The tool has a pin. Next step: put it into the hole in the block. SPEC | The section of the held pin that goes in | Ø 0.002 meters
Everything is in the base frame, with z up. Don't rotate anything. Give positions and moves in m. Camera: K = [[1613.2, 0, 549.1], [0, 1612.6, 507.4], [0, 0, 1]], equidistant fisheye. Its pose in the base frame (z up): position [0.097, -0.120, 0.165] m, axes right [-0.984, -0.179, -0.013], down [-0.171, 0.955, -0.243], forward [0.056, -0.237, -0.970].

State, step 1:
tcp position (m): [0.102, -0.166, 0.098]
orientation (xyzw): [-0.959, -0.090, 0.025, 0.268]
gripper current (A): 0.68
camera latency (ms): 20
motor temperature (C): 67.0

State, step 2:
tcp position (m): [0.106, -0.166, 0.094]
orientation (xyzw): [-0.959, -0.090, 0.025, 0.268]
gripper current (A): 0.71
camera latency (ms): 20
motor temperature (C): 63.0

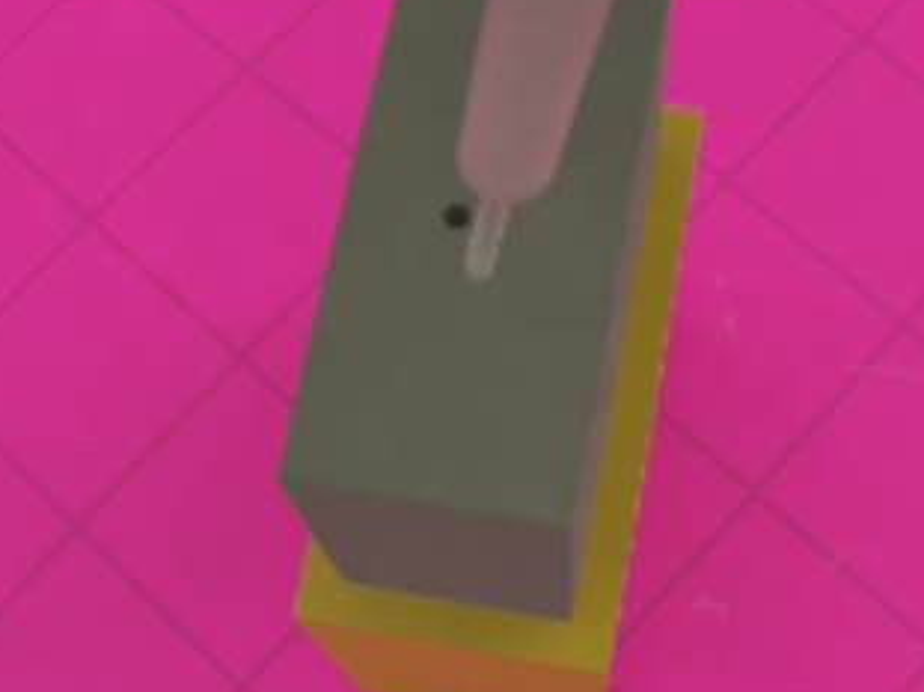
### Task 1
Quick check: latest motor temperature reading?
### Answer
63.0 C
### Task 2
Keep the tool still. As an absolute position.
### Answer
[0.106, -0.166, 0.094]
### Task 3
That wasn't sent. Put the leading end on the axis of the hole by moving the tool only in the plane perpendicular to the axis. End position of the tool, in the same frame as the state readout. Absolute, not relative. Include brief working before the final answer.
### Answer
Now at [0.106, -0.166, 0.094]
Move by [0.004, -0.009, 0.000]
x: 0.106 + 0.004 = 0.110
y: -0.166 - 0.009 = -0.175
z: 0.094 + 0.000 = 0.094
So: [0.110, -0.175, 0.094]
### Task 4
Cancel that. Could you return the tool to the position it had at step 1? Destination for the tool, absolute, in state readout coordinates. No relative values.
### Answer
[0.102, -0.166, 0.098]
